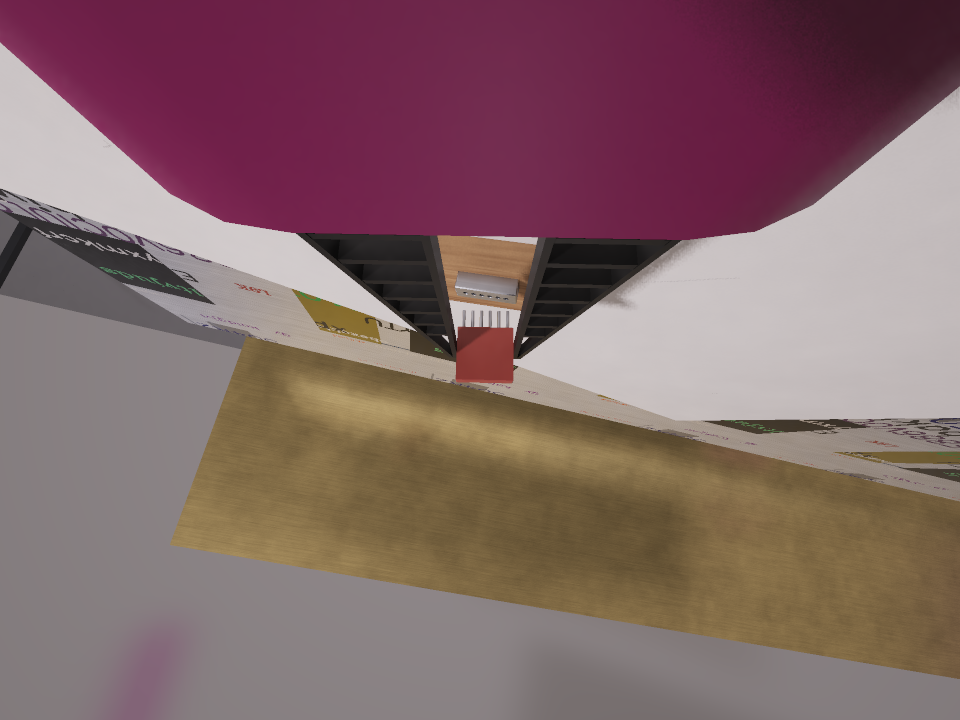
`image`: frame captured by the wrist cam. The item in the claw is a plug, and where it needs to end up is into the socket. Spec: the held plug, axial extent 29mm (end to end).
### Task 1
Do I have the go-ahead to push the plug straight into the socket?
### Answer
Not yet. Swing the plug's rear end 9.9 degrees left, pivoting on its tip. Twist it 5.0 degrees counterclockwise, as seen from its rear end. Move the plug 1.4 mm left and 6.7 mm to the far side. Then push it straight in.
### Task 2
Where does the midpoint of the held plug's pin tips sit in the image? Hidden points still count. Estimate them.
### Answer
(485, 311)
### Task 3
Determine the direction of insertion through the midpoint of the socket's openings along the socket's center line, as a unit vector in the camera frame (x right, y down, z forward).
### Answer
[0.20, -0.95, 0.25]
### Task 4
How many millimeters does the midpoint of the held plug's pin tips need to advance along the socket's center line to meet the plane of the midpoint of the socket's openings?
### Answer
9.3 mm
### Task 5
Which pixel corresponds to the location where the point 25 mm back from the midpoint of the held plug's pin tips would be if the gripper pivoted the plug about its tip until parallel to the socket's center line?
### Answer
(473, 370)
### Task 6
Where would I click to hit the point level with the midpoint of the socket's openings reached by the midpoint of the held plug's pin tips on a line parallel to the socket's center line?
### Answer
(490, 290)
